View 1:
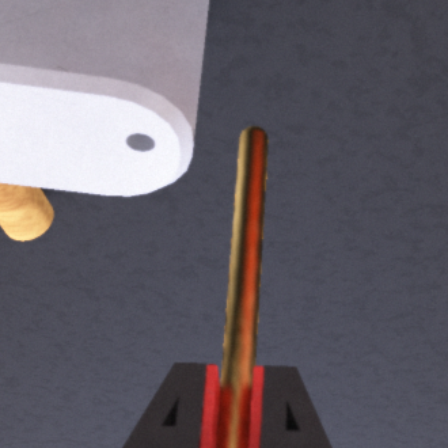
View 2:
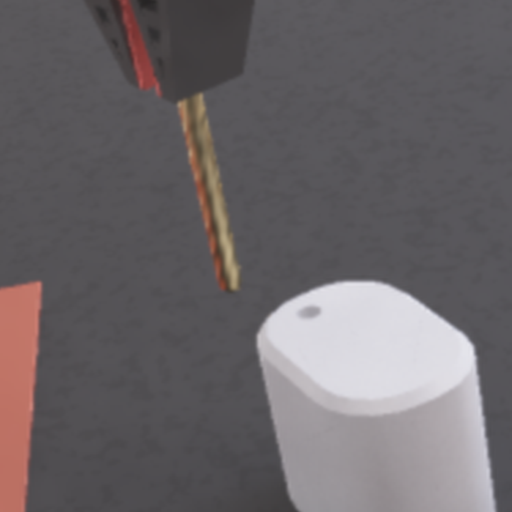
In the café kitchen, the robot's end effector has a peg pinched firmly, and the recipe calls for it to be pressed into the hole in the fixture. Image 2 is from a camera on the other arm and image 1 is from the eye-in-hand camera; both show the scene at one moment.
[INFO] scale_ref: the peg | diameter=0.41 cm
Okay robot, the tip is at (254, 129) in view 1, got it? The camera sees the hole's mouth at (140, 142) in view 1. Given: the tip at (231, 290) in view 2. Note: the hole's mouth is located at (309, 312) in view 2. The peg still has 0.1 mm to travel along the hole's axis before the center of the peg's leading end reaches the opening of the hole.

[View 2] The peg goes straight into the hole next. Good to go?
No. Move the peg 12 mm right and 12 mm toward the camera. Then slide it straight in.
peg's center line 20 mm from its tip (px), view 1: (246, 248)
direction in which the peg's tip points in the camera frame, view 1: [0.03, -0.85, 0.52]
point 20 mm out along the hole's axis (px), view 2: (289, 207)
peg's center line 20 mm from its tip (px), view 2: (209, 188)
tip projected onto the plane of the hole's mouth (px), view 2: (232, 291)
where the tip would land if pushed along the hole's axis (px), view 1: (254, 128)
